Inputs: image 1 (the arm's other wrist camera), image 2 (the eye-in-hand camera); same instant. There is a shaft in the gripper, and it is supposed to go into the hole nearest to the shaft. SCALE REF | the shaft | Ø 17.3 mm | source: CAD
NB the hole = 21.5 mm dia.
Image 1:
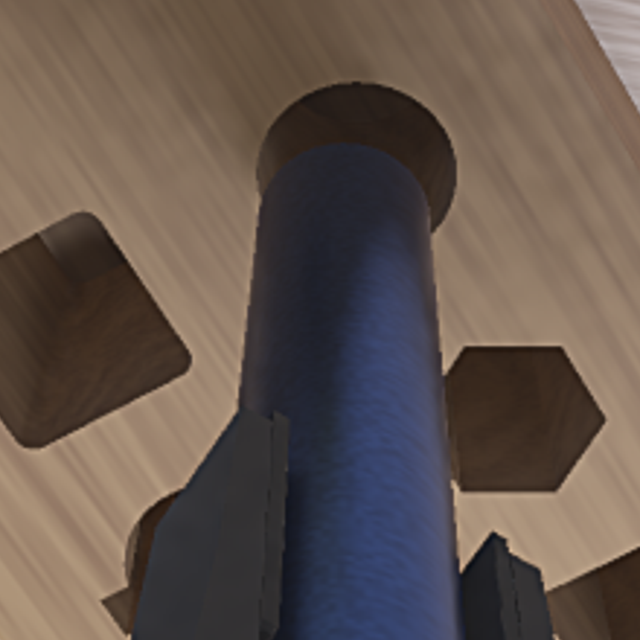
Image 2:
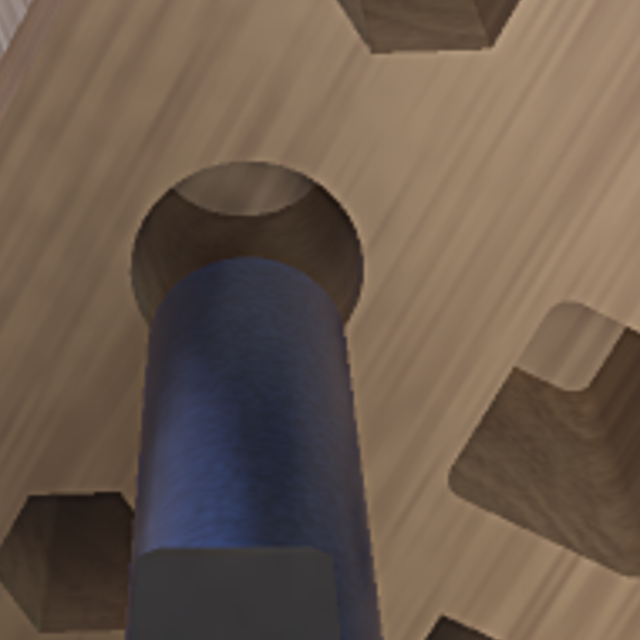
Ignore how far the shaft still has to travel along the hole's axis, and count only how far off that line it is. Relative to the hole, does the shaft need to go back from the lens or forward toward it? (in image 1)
Back from the lens, 1.0 mm.

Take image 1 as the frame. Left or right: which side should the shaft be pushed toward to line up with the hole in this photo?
right

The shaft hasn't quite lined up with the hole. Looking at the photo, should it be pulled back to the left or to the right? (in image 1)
It should be pulled back to the right.
